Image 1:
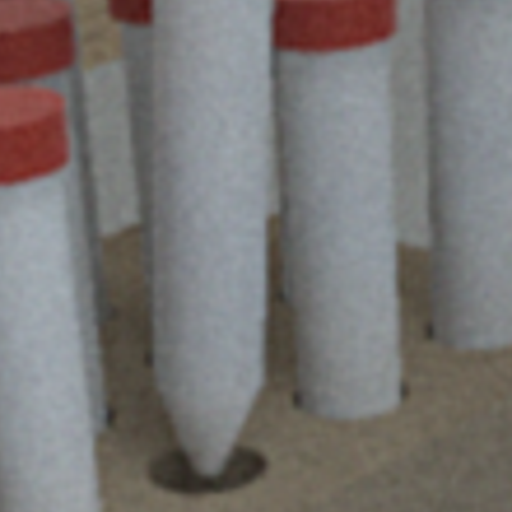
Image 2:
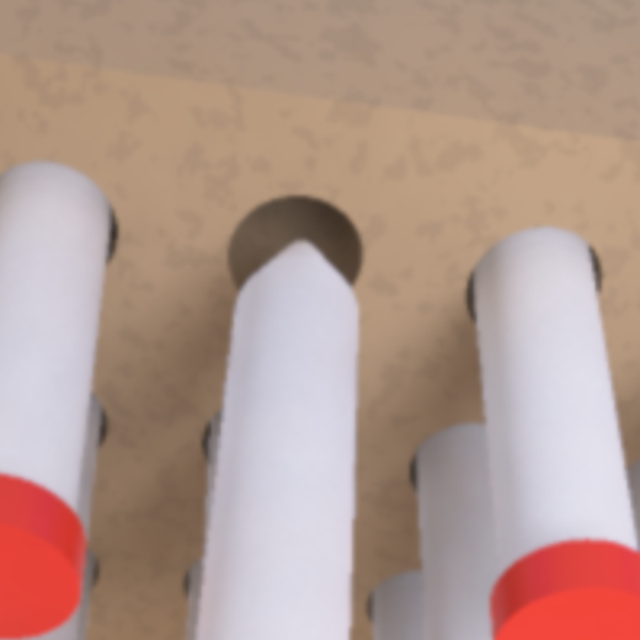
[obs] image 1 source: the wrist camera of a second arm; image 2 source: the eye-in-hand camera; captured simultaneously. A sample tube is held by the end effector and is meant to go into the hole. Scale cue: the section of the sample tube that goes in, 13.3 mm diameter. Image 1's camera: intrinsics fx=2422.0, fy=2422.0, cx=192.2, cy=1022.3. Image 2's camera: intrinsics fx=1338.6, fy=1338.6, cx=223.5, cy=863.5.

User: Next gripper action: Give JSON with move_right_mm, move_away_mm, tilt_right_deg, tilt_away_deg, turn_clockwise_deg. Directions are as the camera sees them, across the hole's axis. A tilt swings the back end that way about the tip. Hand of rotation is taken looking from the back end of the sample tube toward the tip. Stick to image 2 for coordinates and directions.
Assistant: {"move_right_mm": -0.7, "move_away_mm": 0.6, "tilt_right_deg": 2, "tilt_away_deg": 5, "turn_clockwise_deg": 0}
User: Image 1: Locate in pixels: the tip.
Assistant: [207, 469]
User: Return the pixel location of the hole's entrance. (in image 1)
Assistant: [207, 469]
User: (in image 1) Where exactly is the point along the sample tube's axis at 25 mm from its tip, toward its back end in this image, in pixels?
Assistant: [209, 276]
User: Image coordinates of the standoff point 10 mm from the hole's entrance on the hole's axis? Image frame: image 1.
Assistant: [200, 393]
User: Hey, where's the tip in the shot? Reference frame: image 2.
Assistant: [301, 255]
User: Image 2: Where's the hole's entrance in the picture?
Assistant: [295, 258]
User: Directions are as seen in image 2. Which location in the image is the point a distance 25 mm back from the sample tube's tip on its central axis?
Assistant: [290, 393]
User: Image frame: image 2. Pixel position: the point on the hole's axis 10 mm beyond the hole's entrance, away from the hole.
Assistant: [294, 316]
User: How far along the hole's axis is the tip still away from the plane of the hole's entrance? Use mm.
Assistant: 0 mm
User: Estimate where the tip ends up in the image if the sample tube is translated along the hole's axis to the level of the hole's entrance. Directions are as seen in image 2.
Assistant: [301, 253]
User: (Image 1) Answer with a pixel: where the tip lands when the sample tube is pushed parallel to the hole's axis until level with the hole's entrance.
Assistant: [208, 471]
